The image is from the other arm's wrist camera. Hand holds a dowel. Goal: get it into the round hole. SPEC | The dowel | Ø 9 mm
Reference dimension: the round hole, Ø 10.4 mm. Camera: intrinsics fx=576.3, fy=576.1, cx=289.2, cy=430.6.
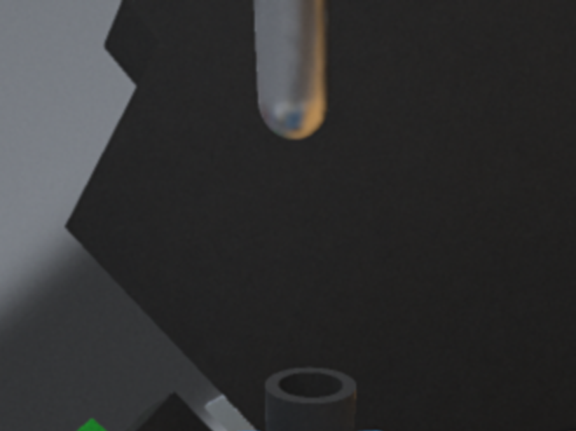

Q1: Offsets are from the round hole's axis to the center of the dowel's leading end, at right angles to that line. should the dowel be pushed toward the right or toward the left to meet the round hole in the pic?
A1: toward the right

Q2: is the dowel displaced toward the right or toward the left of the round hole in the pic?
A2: toward the left

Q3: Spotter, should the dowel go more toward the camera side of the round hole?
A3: No
